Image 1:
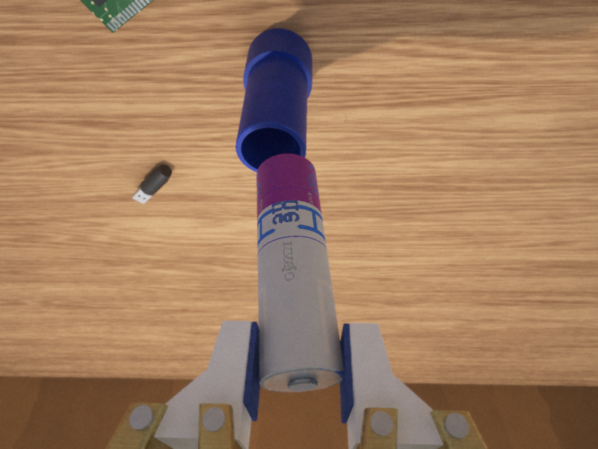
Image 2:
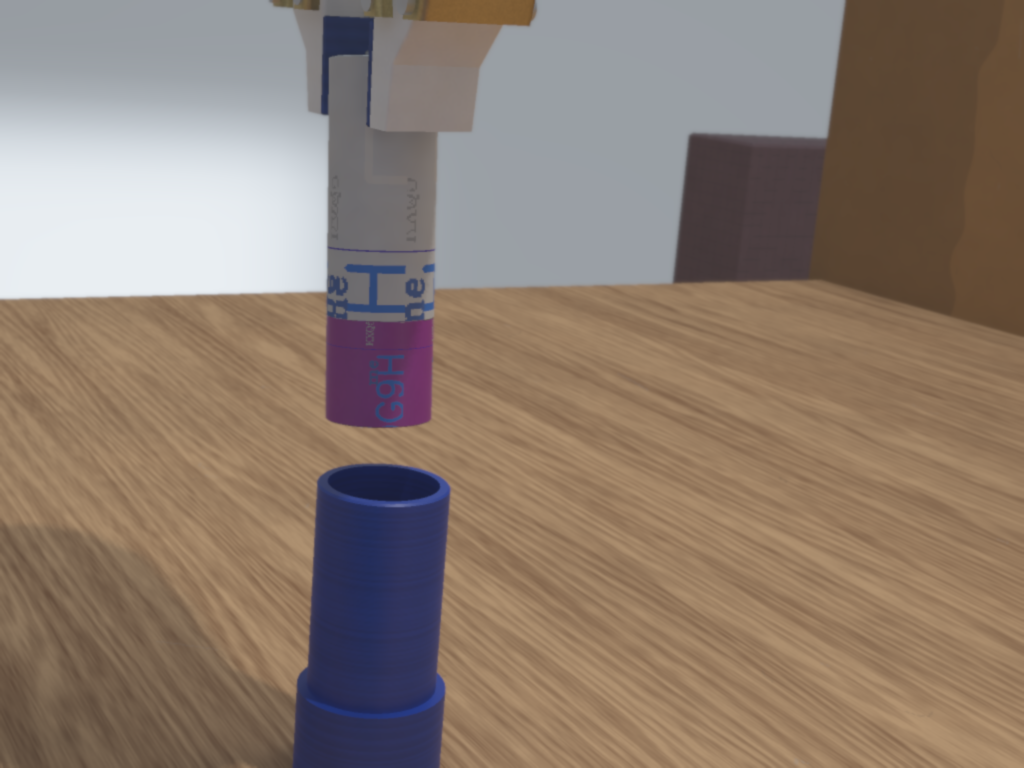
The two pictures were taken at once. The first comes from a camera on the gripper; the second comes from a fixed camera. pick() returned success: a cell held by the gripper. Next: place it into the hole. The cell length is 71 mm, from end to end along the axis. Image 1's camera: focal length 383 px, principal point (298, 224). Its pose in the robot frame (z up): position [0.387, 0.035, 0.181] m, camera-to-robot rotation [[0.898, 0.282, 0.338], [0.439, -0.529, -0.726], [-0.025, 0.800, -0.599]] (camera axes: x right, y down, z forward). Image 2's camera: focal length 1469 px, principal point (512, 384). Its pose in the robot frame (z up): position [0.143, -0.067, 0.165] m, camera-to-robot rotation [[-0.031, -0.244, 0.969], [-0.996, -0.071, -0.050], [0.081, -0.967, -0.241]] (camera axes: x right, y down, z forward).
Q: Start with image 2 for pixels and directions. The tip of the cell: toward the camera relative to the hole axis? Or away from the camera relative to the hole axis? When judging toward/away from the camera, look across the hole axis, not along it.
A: away
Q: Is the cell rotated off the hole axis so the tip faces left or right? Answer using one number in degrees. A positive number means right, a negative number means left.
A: +3
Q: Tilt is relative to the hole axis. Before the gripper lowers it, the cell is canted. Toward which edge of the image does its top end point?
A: Left
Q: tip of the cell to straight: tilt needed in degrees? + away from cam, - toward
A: +5°
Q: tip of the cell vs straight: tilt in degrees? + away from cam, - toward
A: -5°
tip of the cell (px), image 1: (286, 175)
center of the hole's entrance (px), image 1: (270, 151)
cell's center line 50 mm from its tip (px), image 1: (296, 305)
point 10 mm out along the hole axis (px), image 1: (268, 171)
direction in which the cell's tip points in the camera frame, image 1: [-0.08, -0.80, 0.60]
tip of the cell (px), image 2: (378, 419)
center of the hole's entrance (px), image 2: (384, 482)
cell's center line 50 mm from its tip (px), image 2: (382, 164)
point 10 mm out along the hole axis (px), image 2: (387, 434)
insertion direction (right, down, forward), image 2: [-0.08, 0.97, 0.24]
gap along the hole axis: 11.2 mm
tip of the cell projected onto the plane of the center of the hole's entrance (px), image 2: (375, 473)
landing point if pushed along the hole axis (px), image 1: (287, 153)
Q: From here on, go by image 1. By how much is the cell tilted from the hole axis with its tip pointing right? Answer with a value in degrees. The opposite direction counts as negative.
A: -6
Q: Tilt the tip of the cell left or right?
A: Right
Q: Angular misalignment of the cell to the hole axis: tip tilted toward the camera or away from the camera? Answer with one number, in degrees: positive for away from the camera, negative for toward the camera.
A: +1
